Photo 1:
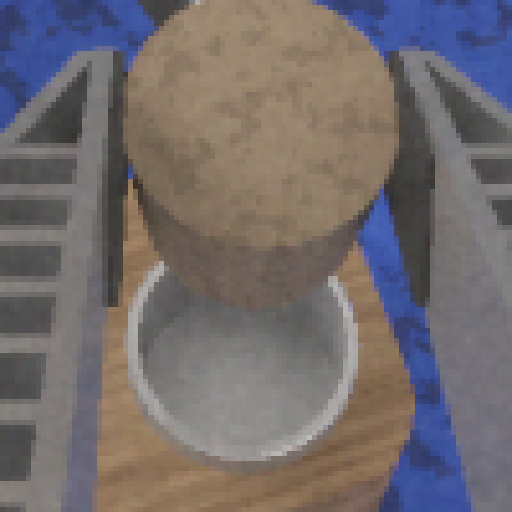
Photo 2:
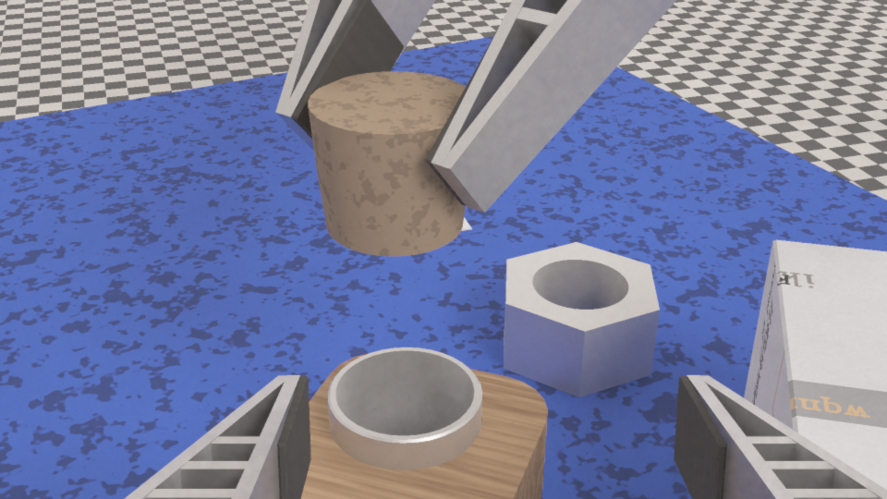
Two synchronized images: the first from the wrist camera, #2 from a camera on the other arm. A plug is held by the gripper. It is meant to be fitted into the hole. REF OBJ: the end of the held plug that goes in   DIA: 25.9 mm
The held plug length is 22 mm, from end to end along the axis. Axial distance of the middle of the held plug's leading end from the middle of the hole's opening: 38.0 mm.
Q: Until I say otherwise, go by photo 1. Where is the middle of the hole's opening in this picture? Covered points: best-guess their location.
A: (242, 337)
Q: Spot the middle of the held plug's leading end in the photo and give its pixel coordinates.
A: (251, 202)
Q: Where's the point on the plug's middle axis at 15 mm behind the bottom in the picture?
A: (257, 145)
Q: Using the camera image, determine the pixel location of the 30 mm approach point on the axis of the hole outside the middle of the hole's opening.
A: (252, 251)
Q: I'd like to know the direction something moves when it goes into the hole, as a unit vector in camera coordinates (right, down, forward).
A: [0.00, 0.57, 0.82]
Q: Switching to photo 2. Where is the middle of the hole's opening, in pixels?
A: (405, 390)
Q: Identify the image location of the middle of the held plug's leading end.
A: (395, 222)
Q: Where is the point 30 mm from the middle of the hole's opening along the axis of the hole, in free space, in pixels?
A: (403, 256)
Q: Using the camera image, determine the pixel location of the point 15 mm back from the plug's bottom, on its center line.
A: (393, 142)
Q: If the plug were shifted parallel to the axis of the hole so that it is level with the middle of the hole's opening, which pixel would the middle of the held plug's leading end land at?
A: (398, 397)
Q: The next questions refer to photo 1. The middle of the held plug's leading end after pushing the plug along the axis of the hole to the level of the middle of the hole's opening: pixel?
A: (240, 318)
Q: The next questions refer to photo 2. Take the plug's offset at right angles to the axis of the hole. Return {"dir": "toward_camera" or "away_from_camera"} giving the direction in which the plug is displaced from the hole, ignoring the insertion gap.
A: {"dir": "toward_camera"}
